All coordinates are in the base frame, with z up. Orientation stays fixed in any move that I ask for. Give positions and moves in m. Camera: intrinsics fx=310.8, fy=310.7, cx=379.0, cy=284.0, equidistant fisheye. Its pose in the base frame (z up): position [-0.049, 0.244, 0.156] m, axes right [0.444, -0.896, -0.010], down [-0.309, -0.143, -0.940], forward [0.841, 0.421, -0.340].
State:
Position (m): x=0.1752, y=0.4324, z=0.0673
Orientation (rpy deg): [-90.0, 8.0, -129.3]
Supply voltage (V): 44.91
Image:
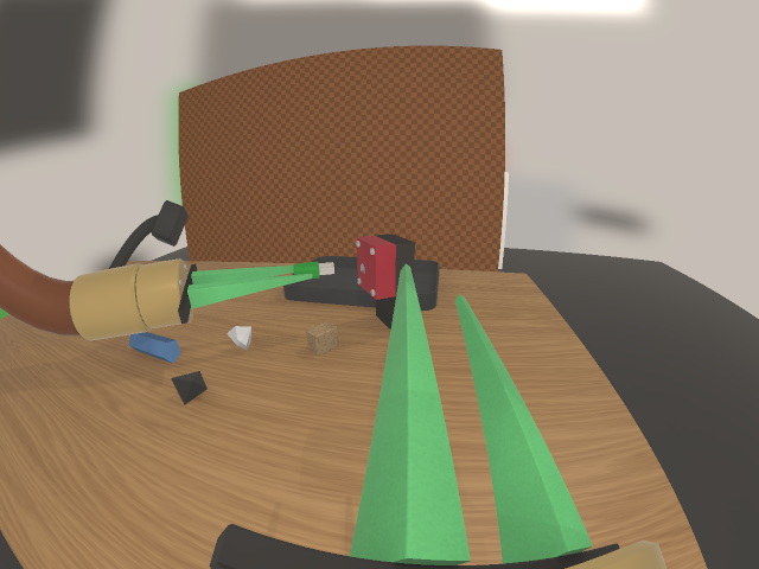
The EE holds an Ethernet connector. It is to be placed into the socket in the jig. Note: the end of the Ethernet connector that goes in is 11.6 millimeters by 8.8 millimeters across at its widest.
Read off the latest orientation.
[-90.0, 8.0, -129.3]
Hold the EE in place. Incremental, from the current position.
x=0.0000, y=0.0000, z=0.0000
